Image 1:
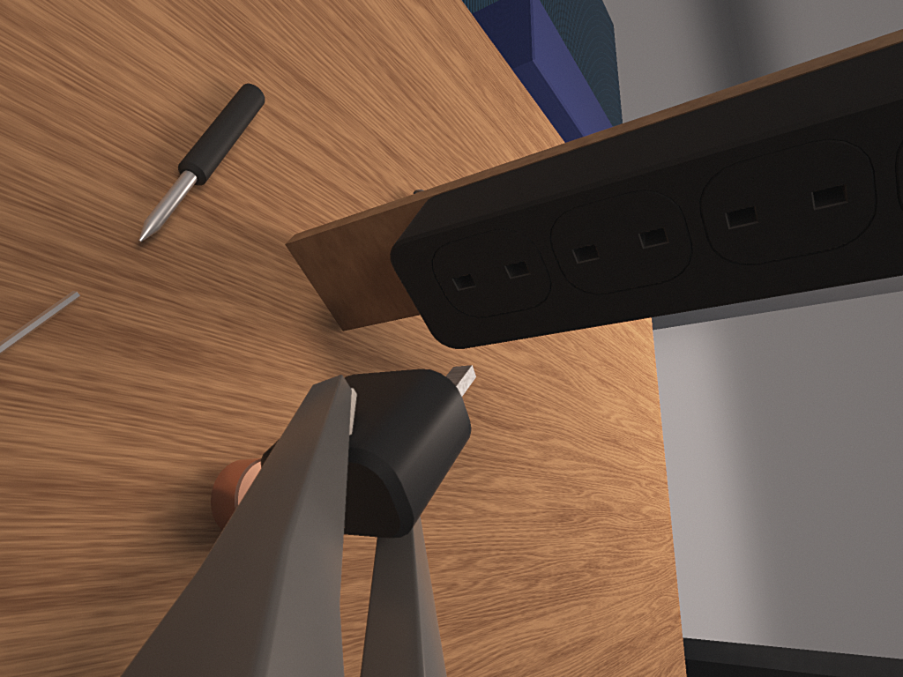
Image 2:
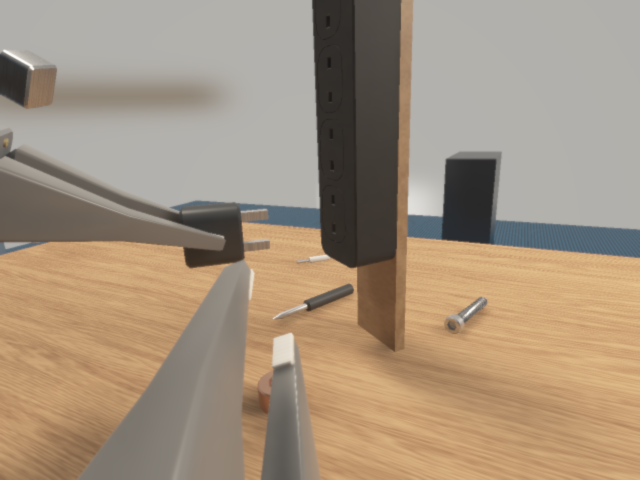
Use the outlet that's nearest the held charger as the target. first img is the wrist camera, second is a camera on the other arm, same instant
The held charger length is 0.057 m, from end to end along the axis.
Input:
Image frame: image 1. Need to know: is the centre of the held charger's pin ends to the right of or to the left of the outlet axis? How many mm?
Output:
Left, 2.5 mm
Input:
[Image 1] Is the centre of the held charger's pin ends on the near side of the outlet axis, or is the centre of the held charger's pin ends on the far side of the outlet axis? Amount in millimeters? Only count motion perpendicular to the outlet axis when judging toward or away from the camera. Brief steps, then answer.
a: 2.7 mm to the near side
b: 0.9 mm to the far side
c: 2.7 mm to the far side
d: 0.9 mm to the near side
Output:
Image 1: tip at (433, 373), outlet at (490, 276)
Image 2: tip at (268, 229), outlet at (333, 214)
Let g be the gap along the axis, d the offset away from image 1's camera, and s the offset to the right in image 1
s ≈ -2.5 mm
In image 1 it looks 33.8 mm out along the axis: 0.61 g + 0.79 d + 0.01 s = 33.8
In image 2 it looks 46.1 mm out along the axis: 0.88 g - 0.24 d - 0.42 s = 46.1
Solving: g = 51.9 mm, d = 2.7 mm
So: c
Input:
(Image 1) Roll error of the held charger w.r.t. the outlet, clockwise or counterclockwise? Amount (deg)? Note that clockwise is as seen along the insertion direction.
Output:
Clockwise, 4 degrees
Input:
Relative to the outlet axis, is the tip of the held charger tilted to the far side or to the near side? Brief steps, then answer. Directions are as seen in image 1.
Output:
Tip at (433, 373)
30 mm back along its center line: (386, 430)
If it were straight, that would be at (396, 447)
The difference has a component of 9.4 px to the near side
At about 2.16 px/mm, that's 9.4 / 2.16 = 4.4 mm
Its rear end leans asin(4.4 / 30) = 8° that way, so its tip points to the far side
So: Far side
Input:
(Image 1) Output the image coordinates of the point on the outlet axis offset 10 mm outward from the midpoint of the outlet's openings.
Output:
(482, 292)
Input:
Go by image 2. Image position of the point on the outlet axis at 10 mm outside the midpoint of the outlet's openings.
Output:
(321, 215)
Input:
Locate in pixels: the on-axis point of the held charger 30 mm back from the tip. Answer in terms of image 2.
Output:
(224, 233)
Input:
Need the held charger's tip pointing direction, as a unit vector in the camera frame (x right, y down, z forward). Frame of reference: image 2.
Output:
[0.96, -0.11, 0.26]
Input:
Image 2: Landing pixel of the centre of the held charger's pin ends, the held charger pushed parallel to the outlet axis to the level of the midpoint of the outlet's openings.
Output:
(333, 218)
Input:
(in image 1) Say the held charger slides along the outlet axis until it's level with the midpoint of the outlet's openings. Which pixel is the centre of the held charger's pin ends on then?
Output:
(481, 278)
